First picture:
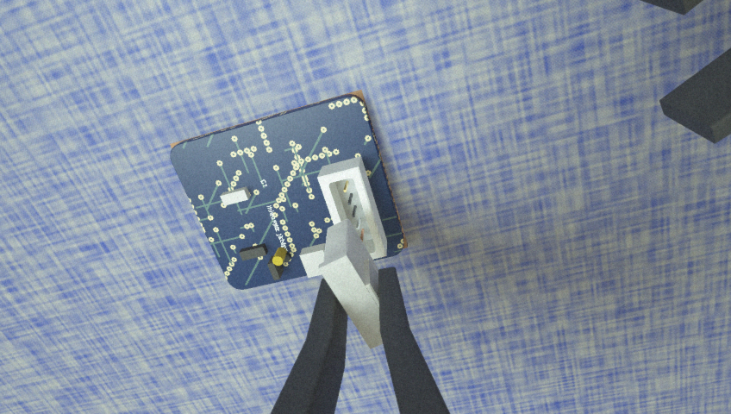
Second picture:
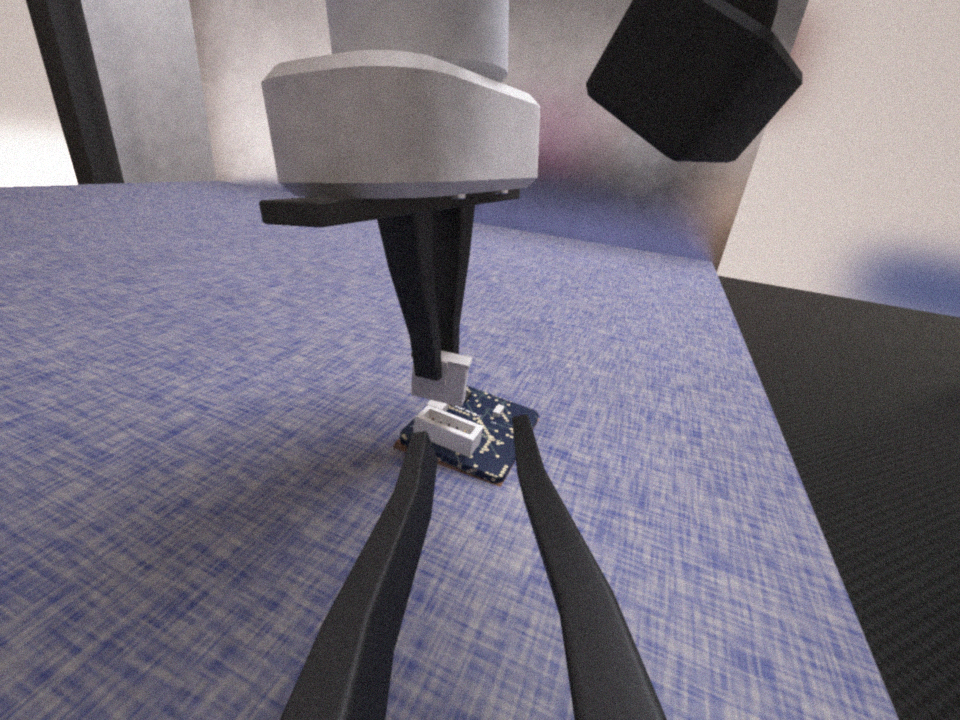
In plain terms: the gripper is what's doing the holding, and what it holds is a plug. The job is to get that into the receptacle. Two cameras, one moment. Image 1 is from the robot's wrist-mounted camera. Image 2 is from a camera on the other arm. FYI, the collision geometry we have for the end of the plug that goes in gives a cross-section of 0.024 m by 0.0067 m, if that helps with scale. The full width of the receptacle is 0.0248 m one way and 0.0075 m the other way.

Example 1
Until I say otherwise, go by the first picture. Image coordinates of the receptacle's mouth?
(352, 218)
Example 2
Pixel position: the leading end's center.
(358, 257)
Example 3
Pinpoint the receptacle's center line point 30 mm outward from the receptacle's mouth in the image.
(342, 273)
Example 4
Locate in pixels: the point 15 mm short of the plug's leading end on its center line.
(358, 286)
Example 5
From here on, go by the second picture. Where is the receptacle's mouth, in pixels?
(449, 421)
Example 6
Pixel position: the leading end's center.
(437, 397)
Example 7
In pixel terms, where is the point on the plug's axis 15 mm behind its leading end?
(440, 370)
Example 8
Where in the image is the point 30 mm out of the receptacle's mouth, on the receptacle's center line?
(458, 365)
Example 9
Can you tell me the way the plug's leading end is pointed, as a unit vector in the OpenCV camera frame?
[-0.13, 0.84, 0.53]
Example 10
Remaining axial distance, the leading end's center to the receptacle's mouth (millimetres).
10.5 mm
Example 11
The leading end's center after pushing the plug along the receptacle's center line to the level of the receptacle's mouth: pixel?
(435, 416)
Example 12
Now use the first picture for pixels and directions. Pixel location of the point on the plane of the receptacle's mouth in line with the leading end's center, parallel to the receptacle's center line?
(360, 239)
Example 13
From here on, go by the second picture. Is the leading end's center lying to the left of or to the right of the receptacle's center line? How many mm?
6.8 mm left
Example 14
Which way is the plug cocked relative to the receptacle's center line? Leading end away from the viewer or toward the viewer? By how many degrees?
4.5° away
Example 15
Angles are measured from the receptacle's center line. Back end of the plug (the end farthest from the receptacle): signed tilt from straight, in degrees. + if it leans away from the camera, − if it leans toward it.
-4.5°
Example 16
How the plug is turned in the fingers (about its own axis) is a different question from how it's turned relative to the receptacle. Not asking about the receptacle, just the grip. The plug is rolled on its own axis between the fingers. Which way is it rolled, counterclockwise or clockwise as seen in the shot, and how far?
Counterclockwise, 15.3°
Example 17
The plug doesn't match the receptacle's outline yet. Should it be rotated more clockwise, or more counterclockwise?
It should be rotated more clockwise.
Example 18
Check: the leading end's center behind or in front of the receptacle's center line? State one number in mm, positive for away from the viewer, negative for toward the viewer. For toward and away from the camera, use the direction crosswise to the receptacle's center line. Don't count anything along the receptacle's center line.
2.5
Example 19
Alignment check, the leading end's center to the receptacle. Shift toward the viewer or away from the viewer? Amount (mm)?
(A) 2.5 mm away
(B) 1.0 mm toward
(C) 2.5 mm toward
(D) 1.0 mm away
C
